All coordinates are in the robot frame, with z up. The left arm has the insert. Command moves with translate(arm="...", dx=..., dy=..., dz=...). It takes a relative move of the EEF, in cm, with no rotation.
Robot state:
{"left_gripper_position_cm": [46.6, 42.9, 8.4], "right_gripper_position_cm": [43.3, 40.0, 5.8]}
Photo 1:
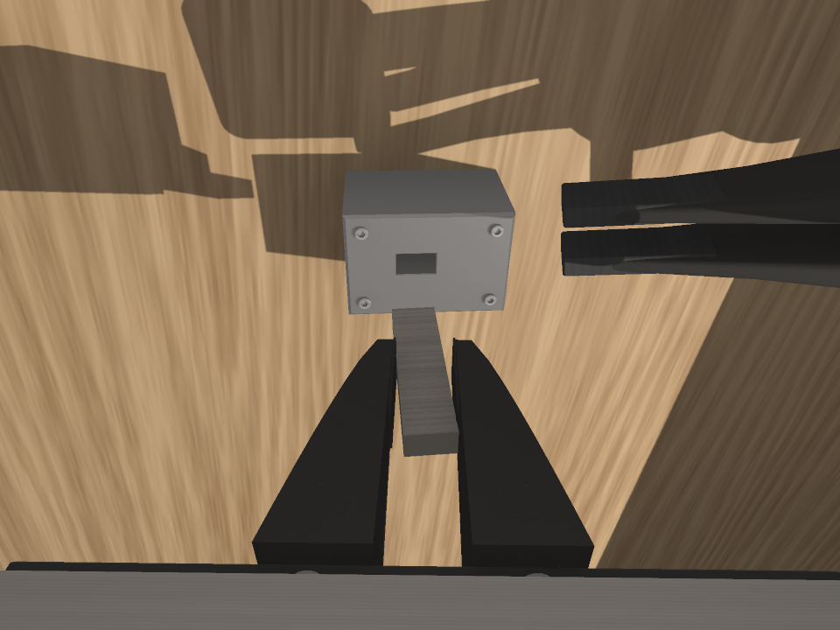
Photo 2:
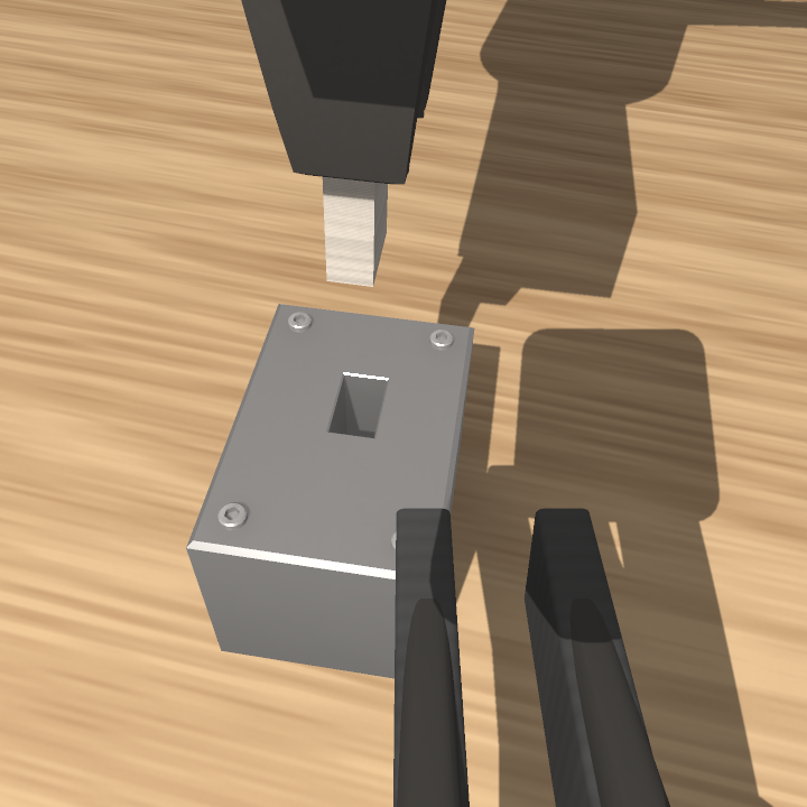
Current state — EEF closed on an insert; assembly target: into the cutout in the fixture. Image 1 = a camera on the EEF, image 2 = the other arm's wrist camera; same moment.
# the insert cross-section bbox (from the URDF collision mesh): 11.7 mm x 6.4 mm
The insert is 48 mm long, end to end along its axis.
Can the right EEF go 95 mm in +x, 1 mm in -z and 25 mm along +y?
translate(arm="right", dx=9.5, dy=2.5, dz=-0.1)
